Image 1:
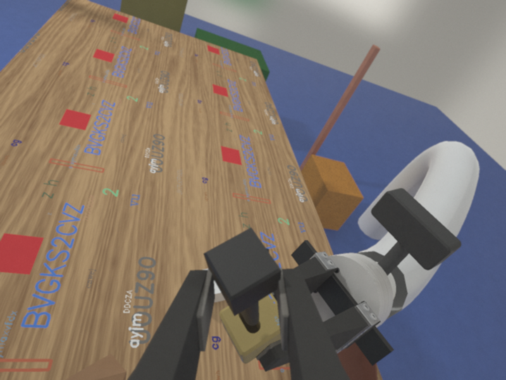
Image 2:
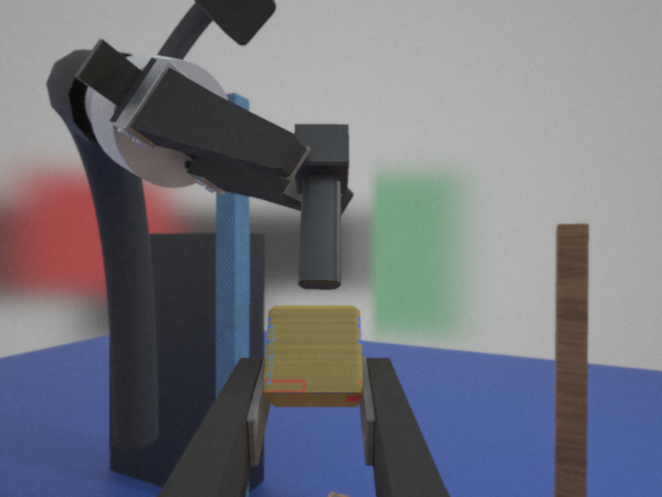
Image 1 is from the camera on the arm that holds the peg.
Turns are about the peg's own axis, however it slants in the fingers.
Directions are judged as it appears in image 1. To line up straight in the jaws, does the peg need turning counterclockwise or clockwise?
Clockwise
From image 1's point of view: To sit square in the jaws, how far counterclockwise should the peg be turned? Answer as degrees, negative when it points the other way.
-31
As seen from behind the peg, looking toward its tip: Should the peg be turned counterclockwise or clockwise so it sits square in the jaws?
Clockwise
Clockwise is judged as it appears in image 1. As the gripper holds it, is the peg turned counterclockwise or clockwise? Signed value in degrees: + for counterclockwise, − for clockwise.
31
